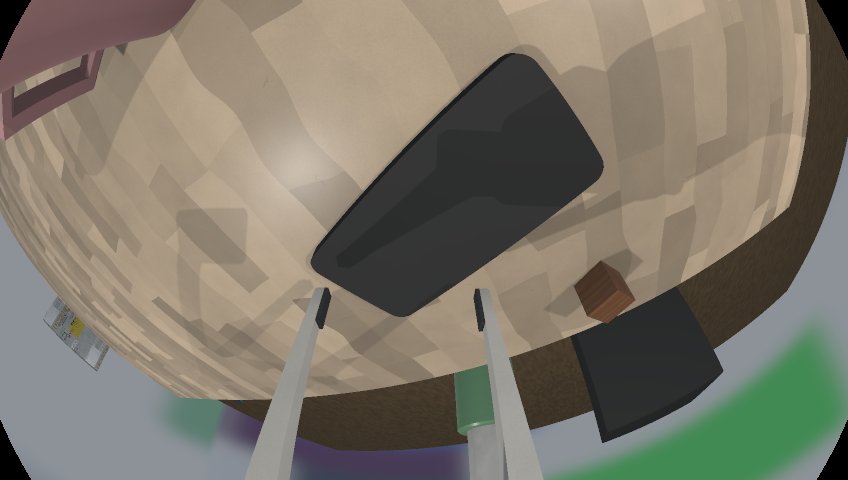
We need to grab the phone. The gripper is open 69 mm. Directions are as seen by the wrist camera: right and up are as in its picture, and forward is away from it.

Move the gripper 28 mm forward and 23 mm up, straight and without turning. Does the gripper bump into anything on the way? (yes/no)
yes

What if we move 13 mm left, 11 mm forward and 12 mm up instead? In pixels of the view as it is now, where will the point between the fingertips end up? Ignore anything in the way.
(376, 264)
